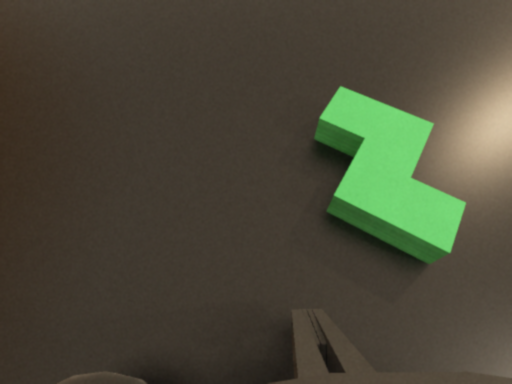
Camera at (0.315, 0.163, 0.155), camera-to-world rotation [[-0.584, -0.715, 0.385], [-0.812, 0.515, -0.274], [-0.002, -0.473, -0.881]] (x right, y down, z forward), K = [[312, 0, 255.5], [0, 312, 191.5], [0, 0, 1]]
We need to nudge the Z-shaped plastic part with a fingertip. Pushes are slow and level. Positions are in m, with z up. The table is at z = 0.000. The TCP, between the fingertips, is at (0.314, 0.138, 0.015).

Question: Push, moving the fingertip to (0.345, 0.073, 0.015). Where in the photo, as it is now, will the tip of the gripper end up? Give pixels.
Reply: (365, 188)

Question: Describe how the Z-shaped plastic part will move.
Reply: It slides along with almost no turn.
